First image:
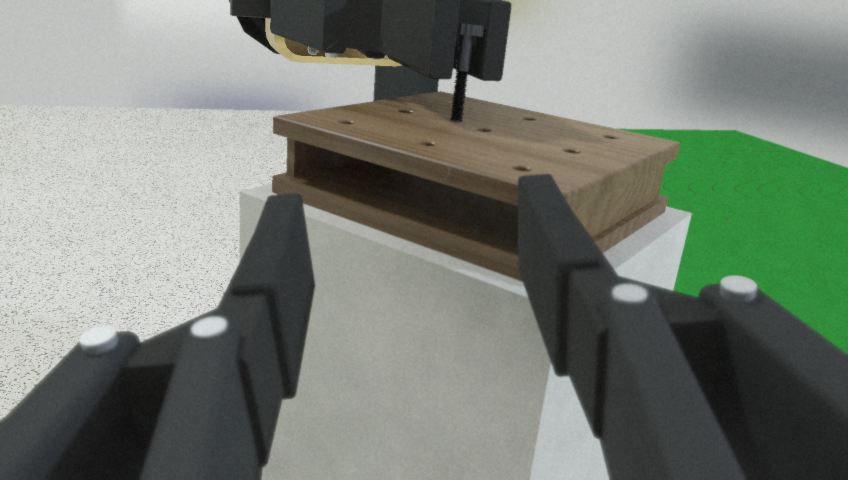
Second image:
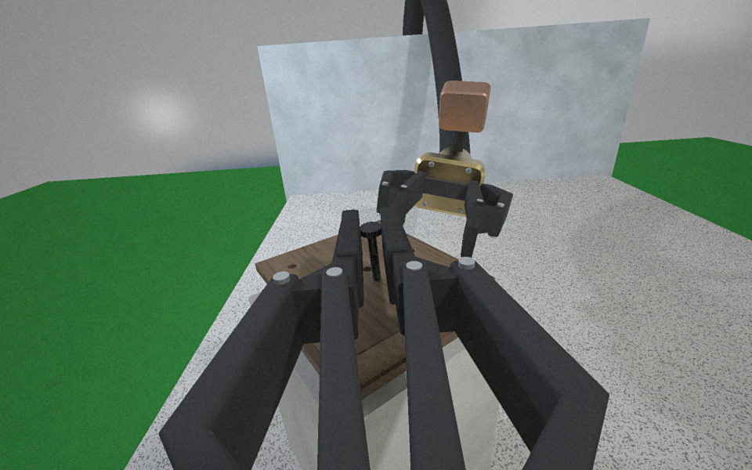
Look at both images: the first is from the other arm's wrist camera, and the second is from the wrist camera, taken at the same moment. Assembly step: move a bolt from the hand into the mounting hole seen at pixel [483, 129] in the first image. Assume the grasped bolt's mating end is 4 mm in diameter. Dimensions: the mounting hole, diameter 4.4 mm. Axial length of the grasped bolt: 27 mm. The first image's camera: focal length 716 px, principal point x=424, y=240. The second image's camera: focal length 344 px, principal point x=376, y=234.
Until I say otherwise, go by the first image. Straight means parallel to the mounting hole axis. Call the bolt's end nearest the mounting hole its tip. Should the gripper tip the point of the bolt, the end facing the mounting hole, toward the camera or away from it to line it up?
Away from it
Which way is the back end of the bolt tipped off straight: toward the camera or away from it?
The back end is tipped away from the camera.
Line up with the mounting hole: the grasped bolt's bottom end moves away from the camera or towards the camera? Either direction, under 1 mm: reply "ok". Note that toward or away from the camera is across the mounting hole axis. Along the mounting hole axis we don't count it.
Towards
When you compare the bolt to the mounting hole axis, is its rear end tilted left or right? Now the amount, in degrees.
0°
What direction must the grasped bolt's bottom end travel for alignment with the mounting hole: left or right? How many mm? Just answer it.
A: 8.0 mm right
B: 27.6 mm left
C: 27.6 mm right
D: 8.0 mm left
A
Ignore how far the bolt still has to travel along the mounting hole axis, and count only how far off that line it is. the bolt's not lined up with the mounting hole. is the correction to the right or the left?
to the right
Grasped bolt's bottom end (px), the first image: x=456, y=120
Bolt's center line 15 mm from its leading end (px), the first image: x=462, y=68
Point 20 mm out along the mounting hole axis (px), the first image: x=491, y=58
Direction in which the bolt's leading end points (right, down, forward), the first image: [-0.10, 0.95, 0.29]
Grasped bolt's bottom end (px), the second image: x=376, y=278
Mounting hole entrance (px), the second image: x=367, y=268
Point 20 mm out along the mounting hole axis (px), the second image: x=364, y=231
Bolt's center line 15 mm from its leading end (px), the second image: x=373, y=251
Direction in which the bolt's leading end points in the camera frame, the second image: [0.10, 0.86, 0.50]
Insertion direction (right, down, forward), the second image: [0.06, 0.90, 0.44]
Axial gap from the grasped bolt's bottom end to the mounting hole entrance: 0.3 mm
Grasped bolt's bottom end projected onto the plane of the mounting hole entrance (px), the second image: x=376, y=279
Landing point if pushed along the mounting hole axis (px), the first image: x=456, y=121
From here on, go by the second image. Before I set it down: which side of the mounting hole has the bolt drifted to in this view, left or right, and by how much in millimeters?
Right, 4.0 millimeters
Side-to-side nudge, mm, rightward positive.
-4.0 mm
